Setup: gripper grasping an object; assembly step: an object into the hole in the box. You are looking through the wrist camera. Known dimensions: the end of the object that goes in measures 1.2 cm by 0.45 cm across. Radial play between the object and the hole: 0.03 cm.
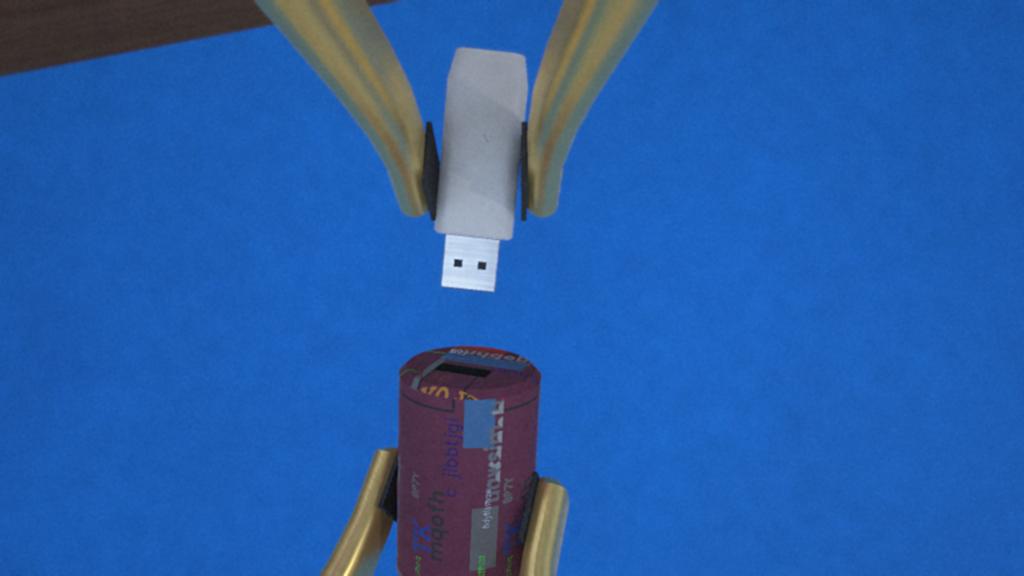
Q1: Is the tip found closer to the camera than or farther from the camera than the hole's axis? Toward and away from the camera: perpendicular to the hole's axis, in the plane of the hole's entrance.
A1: Farther
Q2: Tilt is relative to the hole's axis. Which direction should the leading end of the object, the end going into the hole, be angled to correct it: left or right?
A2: right
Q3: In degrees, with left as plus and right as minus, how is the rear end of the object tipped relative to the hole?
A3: -3.4°
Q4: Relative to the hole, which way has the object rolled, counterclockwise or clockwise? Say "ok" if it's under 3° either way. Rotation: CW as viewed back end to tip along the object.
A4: Counterclockwise
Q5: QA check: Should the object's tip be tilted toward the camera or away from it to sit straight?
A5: The tip should be tilted 3.8° away from the camera.
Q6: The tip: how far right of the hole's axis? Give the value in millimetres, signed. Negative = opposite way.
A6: 0.5
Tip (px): [468, 288]
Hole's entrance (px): [463, 370]
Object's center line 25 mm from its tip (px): [479, 176]
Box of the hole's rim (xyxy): [433, 363, 492, 377]
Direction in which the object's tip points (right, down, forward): [-0.11, 0.98, 0.14]
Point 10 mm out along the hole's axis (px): [464, 328]
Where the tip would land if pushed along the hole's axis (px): [465, 368]
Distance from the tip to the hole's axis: 1.6 mm
